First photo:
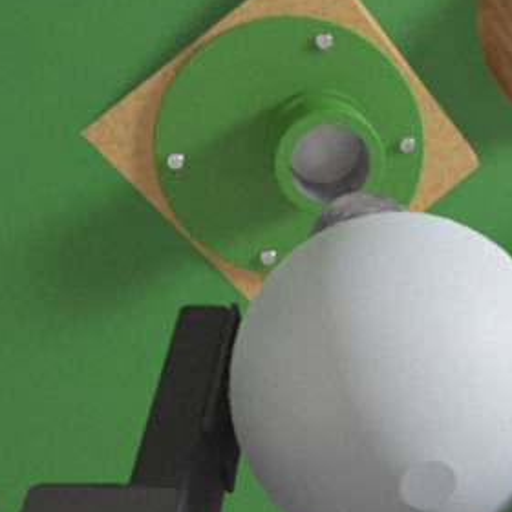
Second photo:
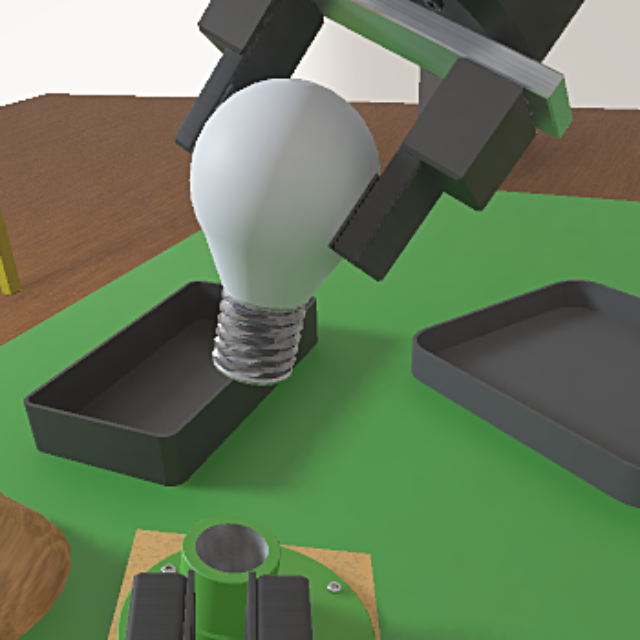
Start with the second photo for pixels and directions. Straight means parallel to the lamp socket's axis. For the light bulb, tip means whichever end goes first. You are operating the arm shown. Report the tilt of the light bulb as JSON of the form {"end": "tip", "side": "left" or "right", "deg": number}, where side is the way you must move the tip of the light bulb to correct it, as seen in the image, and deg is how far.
{"end": "tip", "side": "right", "deg": 3}

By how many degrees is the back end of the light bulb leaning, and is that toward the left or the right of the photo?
3°, toward the right.
